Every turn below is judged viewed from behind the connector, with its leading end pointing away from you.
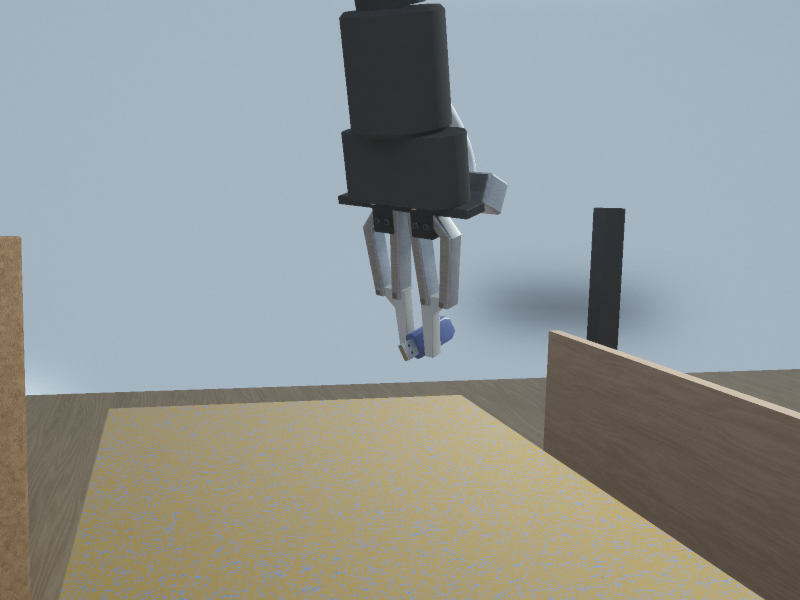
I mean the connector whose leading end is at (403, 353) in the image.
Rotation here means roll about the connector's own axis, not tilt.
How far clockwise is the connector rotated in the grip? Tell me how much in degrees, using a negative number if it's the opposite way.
26.1
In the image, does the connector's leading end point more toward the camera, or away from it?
Toward
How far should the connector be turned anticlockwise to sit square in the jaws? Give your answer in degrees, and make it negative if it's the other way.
26.1
